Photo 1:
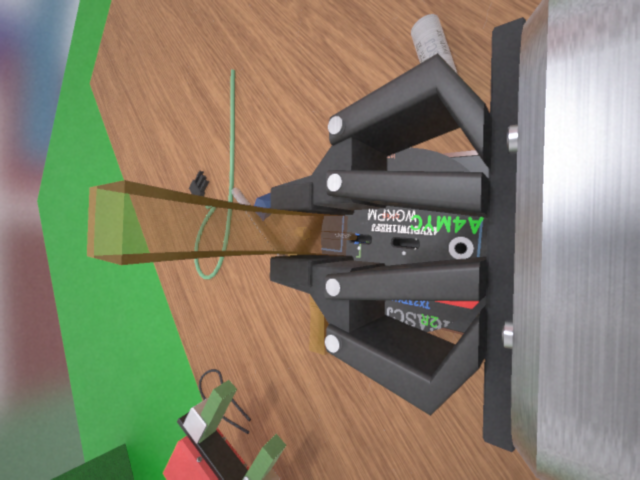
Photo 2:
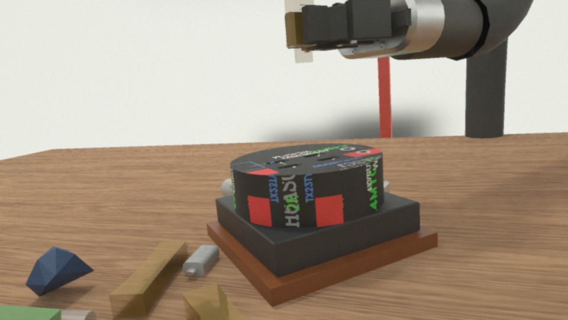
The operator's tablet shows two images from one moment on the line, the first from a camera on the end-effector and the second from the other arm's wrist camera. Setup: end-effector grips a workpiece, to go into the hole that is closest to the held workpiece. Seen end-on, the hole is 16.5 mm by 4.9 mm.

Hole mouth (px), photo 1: [404, 243]
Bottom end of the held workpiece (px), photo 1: [342, 236]
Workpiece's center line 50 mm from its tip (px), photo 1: [244, 230]
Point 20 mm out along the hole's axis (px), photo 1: [391, 243]
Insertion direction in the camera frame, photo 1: [0.61, -0.01, 0.79]
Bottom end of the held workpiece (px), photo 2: [304, 62]
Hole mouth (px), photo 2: [314, 155]
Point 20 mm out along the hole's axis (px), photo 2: [312, 128]
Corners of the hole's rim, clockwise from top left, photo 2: [303, 156], [321, 153], [324, 153], [306, 157]
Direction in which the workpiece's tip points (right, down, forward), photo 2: [0.10, 0.98, 0.17]
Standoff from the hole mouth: 68.6 mm
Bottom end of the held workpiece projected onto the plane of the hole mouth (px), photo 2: [310, 154]
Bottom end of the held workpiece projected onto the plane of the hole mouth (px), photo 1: [404, 236]
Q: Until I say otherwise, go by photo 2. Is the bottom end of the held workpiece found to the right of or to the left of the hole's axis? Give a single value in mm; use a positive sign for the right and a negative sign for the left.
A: -2.3
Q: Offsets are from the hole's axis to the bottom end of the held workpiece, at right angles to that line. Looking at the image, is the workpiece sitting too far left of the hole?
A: Yes
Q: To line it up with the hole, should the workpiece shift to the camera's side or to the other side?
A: the camera's side
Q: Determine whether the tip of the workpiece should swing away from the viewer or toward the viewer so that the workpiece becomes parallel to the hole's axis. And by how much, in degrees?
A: Away, 1°
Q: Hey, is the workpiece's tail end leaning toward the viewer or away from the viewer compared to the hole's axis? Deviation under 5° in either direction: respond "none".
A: none
